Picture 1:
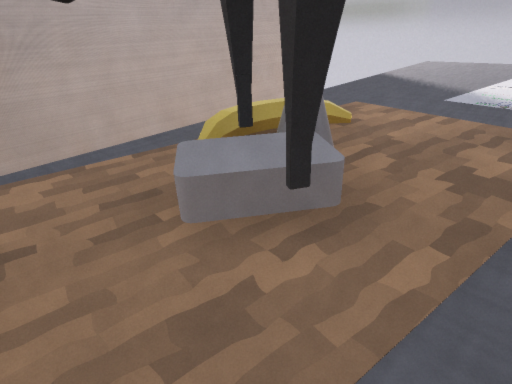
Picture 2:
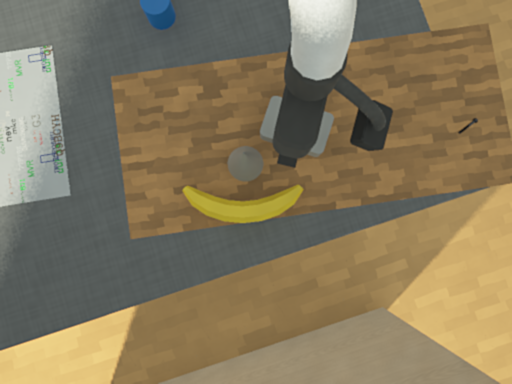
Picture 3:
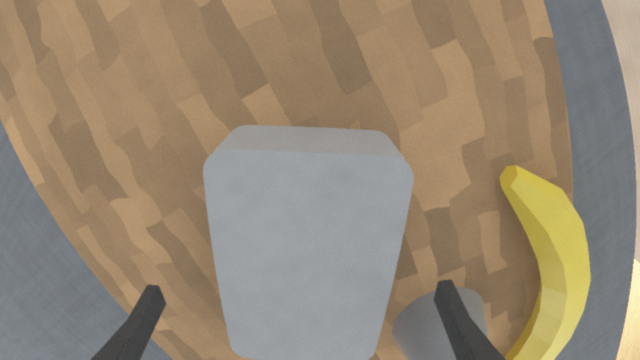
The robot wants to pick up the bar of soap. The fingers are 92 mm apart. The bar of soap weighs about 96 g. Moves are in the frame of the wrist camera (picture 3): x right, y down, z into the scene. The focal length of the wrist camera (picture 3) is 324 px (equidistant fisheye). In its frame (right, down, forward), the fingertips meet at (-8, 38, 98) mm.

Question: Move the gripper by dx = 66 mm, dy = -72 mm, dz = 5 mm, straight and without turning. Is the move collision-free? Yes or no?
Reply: No

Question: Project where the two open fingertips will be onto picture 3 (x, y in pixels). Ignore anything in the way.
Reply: (357, 82) and (571, 94)

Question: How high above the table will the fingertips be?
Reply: -6 mm
